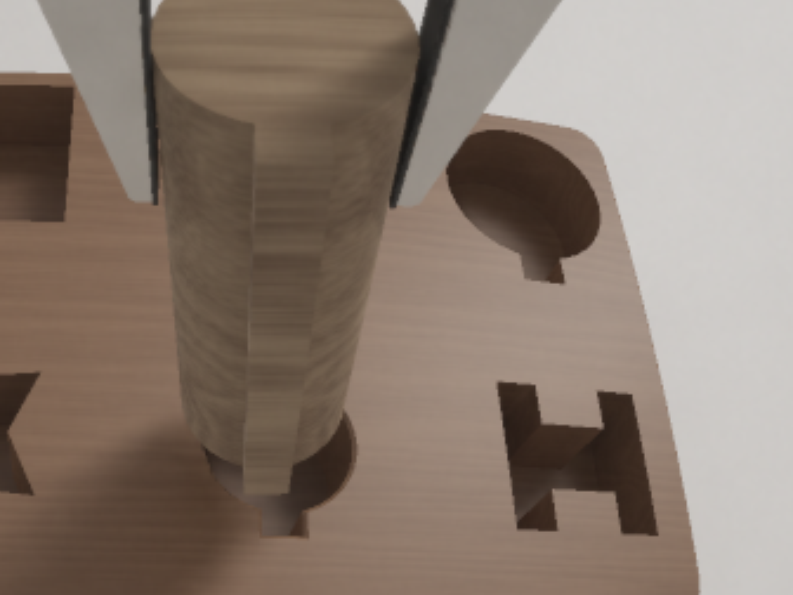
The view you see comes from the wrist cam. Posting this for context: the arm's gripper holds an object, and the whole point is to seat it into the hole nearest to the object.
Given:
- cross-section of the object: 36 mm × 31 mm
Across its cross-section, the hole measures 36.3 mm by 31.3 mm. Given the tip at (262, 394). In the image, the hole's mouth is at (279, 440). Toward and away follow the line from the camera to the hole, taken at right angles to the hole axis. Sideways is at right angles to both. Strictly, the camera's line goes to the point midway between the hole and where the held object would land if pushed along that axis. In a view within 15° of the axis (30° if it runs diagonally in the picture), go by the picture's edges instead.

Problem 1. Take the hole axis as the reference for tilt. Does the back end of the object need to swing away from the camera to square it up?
Yes
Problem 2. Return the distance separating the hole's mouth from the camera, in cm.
21.3 cm
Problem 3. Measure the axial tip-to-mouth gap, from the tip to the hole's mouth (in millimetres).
18 mm
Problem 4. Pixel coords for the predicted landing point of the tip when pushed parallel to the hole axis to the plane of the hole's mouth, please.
(247, 435)
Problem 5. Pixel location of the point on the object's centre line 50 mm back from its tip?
(273, 236)
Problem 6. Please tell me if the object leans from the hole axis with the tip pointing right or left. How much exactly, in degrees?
right, 7.4°
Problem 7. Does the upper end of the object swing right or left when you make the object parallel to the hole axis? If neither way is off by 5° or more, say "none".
right
